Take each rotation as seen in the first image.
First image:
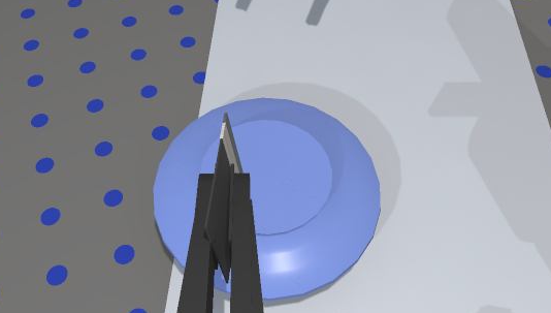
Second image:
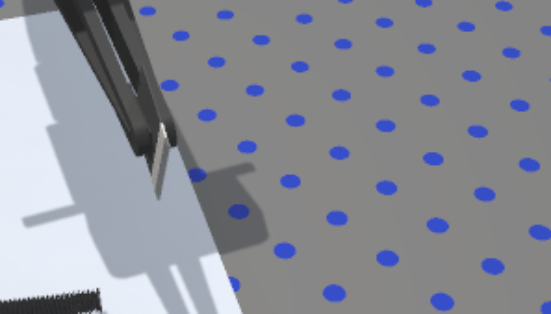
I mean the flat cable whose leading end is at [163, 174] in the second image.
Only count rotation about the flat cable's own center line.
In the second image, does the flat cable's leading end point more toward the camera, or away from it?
toward

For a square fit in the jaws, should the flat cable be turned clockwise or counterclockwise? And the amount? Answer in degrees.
clockwise, 9°

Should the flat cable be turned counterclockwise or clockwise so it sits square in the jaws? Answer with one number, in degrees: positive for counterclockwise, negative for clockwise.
-9
